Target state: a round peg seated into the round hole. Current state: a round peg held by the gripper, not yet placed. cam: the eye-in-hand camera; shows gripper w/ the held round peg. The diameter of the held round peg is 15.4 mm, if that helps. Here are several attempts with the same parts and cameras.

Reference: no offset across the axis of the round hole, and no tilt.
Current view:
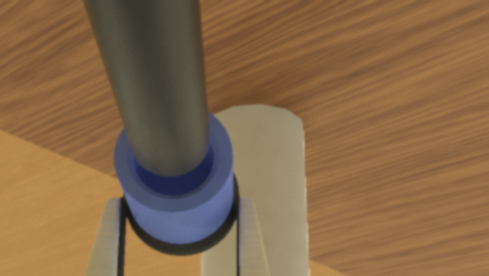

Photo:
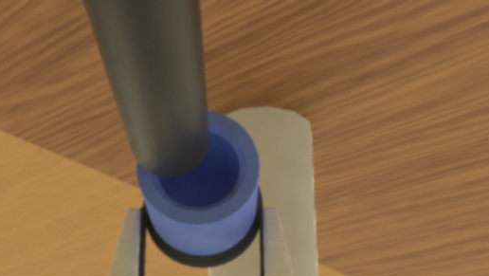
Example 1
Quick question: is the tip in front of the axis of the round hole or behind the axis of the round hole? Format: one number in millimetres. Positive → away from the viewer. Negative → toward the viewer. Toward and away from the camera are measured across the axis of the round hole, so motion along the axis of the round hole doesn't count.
+4.8
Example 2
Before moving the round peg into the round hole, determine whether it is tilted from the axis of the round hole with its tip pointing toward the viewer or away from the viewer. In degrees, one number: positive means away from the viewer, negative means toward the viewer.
0
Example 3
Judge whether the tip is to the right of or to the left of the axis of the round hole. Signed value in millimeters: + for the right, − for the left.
-4.5
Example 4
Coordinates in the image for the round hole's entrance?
(198,165)
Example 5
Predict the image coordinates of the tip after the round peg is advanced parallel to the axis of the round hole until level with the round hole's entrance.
(171,147)

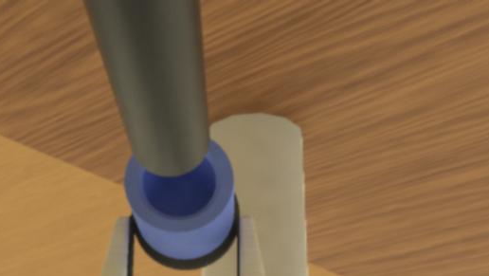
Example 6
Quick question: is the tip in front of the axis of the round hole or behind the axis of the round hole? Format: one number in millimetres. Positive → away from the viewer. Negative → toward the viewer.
0.0
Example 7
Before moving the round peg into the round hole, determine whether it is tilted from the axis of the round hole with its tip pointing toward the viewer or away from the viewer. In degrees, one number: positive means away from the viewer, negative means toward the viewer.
0
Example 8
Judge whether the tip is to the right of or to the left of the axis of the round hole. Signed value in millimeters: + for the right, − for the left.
-0.2
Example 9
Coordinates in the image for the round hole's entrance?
(178,179)
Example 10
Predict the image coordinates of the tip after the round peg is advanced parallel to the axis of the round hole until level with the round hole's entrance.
(178,180)

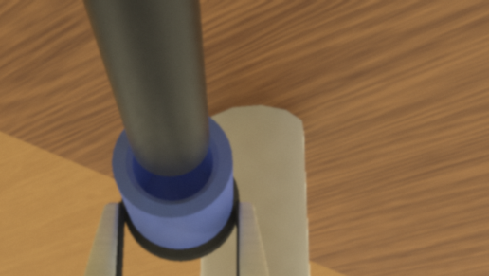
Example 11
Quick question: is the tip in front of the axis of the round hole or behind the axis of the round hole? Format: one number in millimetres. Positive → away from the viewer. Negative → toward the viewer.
+1.7
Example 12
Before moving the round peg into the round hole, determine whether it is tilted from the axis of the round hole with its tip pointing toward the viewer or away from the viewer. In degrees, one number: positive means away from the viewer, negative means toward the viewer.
0
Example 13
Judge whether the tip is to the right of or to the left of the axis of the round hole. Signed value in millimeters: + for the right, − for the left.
+0.4
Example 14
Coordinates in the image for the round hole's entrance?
(172,160)
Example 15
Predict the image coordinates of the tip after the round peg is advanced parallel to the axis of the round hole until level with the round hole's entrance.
(172,152)
